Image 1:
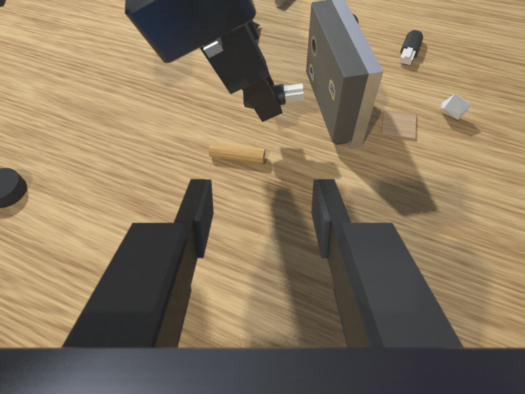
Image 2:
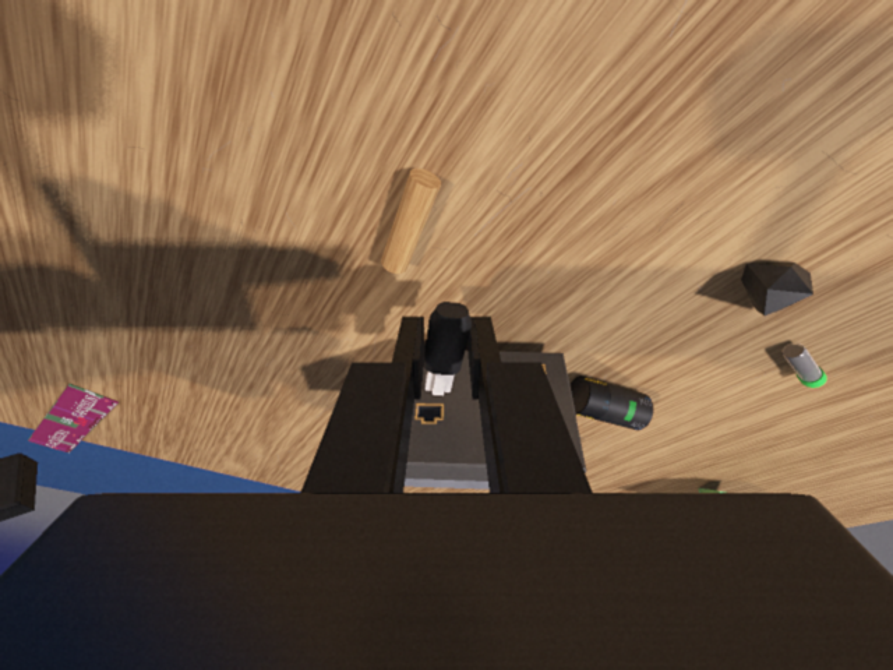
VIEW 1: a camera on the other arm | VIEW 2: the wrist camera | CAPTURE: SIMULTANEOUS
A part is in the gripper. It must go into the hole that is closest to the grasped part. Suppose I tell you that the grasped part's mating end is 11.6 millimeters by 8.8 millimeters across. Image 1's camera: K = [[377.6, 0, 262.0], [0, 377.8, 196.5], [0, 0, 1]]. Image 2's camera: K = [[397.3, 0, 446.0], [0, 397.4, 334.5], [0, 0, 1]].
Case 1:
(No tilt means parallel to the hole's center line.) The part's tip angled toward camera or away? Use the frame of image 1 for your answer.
toward
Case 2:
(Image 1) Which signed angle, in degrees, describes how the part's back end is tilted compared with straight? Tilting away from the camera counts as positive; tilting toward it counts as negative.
+10°
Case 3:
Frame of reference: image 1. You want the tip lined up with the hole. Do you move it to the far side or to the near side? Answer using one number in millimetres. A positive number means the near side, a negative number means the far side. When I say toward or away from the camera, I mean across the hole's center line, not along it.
4.4
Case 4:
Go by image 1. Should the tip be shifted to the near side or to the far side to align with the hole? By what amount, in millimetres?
4.4 mm to the near side
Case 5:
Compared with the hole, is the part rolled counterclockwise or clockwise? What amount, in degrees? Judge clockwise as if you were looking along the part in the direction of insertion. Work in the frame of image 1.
2 deg counterclockwise
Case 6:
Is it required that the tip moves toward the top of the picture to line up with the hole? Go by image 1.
no
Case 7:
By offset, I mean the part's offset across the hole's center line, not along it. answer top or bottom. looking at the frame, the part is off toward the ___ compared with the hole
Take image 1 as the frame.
top
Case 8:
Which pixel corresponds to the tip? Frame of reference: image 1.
x=303, y=91
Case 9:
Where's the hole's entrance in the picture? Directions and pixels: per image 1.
x=331, y=90
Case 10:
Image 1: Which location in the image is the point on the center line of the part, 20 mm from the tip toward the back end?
x=278, y=95
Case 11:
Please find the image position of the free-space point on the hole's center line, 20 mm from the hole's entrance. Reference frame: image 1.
x=306, y=93
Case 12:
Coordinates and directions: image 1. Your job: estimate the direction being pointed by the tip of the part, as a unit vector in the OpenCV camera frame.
[0.99, -0.11, -0.09]
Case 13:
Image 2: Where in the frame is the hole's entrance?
x=429, y=411
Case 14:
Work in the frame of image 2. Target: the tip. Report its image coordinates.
x=437, y=386
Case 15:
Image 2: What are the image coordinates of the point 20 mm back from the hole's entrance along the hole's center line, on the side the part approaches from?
x=428, y=390
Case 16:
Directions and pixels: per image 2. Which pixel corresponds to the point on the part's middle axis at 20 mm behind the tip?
x=443, y=357
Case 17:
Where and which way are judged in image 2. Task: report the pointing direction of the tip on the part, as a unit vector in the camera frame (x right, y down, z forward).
[-0.14, 0.72, 0.68]
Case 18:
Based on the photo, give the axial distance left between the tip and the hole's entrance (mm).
21.6
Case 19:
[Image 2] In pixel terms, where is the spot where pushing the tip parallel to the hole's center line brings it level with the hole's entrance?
x=438, y=409
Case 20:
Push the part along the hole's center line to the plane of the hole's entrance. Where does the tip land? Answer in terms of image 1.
x=330, y=87
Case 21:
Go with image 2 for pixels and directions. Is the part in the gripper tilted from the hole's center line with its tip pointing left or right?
left
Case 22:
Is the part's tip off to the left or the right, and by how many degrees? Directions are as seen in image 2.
The left, 9°
